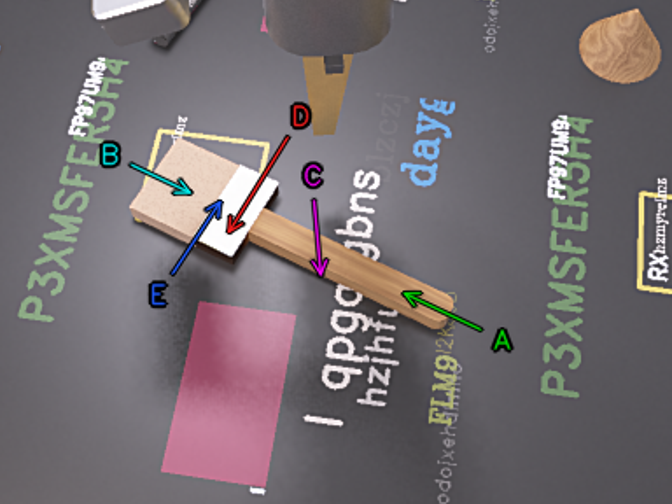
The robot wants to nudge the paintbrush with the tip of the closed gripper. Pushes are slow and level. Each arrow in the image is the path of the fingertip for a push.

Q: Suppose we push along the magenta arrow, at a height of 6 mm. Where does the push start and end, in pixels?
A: From [313, 200] to [320, 274]

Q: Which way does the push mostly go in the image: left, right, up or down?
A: down

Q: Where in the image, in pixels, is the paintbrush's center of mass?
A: [260, 226]

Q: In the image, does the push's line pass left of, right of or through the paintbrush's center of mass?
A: Right of it

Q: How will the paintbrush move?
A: It slides, and turns clockwise by about 15° (seen from above).
